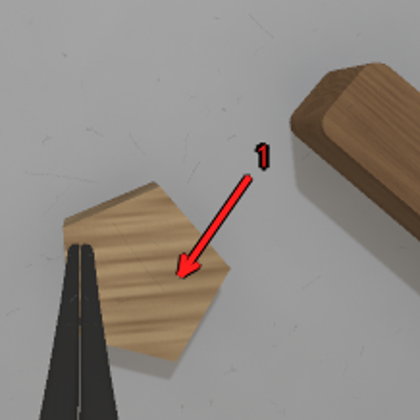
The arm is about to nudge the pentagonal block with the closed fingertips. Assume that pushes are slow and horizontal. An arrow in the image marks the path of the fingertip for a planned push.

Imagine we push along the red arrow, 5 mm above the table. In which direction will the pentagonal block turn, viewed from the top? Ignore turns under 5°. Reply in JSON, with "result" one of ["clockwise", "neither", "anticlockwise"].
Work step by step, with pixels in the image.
The push goes from (248, 178) to (181, 273).
In the image, it goes mostly down.
The center of mass is at (137, 269).
The push's line passes right of the center of mass.
Pushing down, right of the center of mass, turns it clockwise.
Answer: {"result": "clockwise"}
